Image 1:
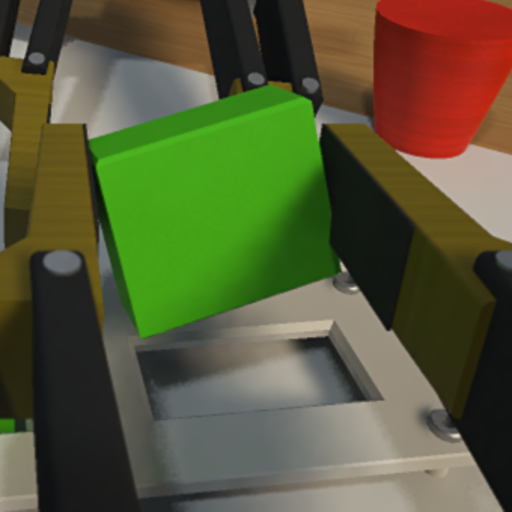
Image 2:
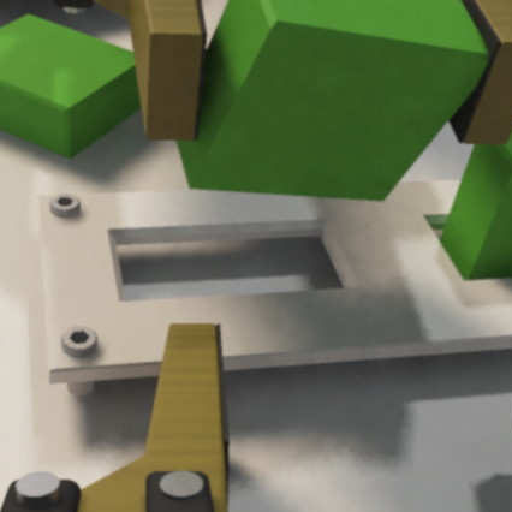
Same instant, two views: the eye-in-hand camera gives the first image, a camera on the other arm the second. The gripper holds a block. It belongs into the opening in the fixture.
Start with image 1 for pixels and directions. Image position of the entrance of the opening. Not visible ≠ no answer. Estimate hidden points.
(248, 366)

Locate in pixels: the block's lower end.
(227, 291)

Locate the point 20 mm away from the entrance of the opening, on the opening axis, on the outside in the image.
(260, 291)

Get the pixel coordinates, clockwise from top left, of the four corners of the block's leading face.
(126, 305), (301, 248), (335, 275), (144, 338)

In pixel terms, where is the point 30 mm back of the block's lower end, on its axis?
(195, 146)

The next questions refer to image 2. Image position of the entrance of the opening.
(231, 257)

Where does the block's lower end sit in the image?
(278, 168)

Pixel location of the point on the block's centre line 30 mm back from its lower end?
(359, 37)

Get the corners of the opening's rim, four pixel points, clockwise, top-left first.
(115, 232), (323, 223), (351, 282), (125, 296)

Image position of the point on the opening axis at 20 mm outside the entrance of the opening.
(243, 172)

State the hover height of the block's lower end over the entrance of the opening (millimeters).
20.7 mm

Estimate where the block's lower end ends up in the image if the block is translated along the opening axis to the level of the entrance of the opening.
(263, 255)

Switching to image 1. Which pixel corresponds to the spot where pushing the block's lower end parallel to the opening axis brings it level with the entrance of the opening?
(217, 369)

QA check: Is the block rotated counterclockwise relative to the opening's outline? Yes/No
Yes

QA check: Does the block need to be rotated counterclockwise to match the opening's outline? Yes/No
No

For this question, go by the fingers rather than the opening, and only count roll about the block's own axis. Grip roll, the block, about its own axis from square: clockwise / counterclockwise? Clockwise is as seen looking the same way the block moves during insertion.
counterclockwise

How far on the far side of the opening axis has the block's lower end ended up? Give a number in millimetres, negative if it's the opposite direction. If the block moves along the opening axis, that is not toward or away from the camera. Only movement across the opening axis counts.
-2.7

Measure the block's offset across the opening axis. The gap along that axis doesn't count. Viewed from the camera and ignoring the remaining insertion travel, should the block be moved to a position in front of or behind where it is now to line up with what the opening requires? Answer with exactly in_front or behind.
behind

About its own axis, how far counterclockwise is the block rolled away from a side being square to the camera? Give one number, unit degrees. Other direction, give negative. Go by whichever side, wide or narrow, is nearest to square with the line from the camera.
+16.6

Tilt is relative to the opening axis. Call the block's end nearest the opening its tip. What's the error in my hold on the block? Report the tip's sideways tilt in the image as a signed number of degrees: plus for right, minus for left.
17.5°

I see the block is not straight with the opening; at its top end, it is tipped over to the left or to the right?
It is tipped to the left.

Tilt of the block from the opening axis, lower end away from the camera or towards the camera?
towards

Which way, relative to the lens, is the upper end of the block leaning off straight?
Away from the lens
